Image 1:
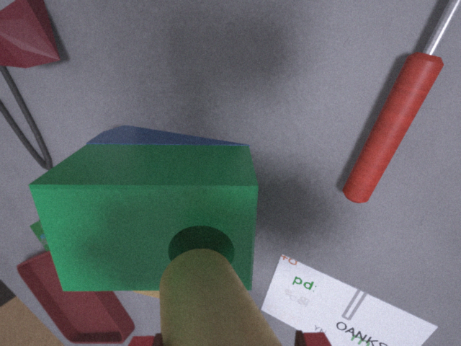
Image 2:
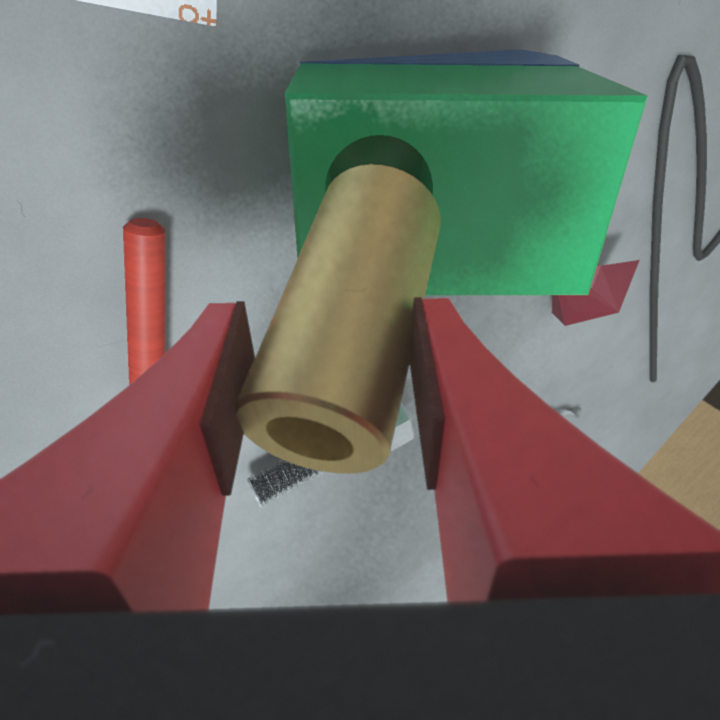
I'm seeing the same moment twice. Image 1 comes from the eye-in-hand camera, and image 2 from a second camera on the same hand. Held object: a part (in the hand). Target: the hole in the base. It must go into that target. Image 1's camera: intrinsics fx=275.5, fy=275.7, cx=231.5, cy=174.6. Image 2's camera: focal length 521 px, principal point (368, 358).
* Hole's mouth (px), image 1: (201, 253)
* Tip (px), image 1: (198, 285)
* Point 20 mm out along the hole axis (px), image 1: (197, 290)
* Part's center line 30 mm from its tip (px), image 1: (215, 339)
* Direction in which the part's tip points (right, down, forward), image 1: [-0.27, -0.10, 0.96]
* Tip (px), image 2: (381, 217)
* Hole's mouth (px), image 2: (378, 192)
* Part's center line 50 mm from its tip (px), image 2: (323, 396)
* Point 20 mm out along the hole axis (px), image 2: (382, 221)
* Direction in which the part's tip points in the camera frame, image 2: [0.22, -0.80, 0.56]
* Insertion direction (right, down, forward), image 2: [-0.03, -0.60, 0.80]
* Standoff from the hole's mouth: 17.5 mm
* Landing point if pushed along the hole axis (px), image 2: (378, 191)
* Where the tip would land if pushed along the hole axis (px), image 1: (202, 253)

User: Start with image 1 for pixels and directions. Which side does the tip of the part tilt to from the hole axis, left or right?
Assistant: Left

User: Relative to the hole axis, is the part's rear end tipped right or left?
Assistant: Right

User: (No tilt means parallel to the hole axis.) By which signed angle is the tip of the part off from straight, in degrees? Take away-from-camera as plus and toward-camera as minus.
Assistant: +20°

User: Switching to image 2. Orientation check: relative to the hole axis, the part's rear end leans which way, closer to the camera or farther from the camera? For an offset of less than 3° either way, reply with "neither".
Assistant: Farther

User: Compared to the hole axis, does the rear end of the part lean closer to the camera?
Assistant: No
